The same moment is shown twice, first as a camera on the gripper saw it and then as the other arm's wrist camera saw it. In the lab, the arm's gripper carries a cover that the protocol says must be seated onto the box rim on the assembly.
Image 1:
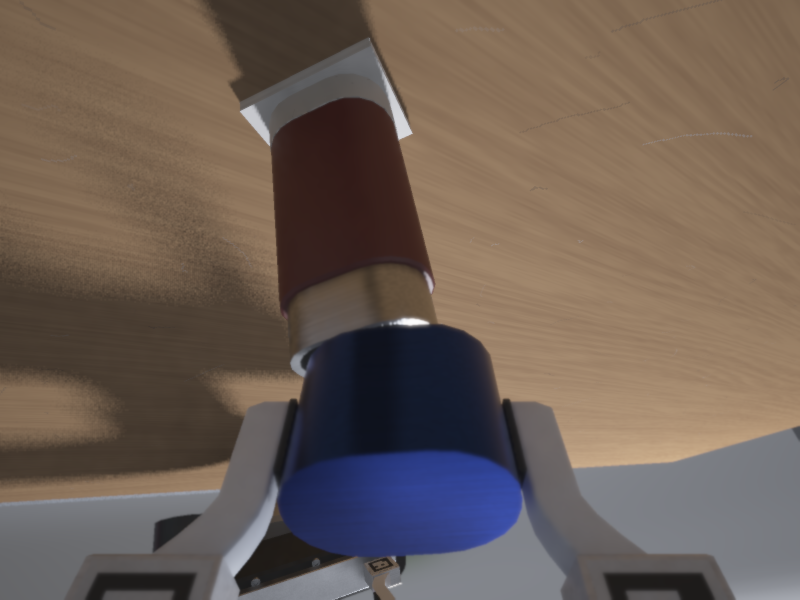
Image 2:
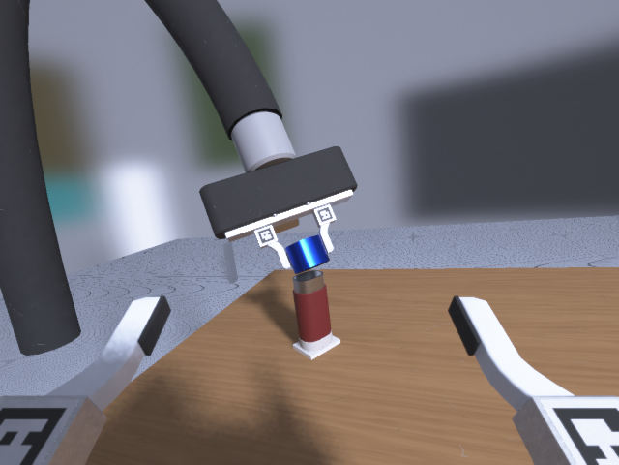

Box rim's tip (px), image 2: [308, 275]
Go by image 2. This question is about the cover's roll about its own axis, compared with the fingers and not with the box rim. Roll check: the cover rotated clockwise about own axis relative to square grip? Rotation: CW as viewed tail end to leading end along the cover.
No
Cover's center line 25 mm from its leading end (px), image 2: [302, 243]
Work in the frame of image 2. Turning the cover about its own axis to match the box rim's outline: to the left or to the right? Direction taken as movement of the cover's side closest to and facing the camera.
Right
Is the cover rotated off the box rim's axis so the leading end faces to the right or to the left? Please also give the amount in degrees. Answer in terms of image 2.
Right, 15°
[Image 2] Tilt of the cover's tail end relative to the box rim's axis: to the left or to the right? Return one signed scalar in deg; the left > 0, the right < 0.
15
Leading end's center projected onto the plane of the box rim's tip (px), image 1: [394, 349]
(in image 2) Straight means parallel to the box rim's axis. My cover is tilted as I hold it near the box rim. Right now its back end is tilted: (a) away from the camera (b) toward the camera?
a
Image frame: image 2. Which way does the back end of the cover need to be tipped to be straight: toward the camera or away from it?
The back end needs to be tipped toward the camera.
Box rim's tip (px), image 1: [367, 354]
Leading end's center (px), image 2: [312, 267]
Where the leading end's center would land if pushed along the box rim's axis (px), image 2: [313, 274]
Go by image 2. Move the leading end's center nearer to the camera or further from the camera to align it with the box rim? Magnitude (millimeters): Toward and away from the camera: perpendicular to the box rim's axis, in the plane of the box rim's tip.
Nearer, 2 mm
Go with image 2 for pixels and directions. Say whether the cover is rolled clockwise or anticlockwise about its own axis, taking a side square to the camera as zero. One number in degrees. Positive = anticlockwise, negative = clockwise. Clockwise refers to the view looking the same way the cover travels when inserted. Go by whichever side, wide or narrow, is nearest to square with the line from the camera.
18
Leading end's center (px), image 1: [399, 380]
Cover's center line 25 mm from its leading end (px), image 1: [399, 503]
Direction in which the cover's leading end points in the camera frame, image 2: [0.37, 0.91, -0.16]
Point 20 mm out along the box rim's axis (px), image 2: [305, 255]
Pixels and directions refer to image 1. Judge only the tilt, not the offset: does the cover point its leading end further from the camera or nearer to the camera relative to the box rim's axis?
Further
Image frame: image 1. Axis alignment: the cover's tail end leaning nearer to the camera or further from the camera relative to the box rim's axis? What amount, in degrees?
Nearer, 24°
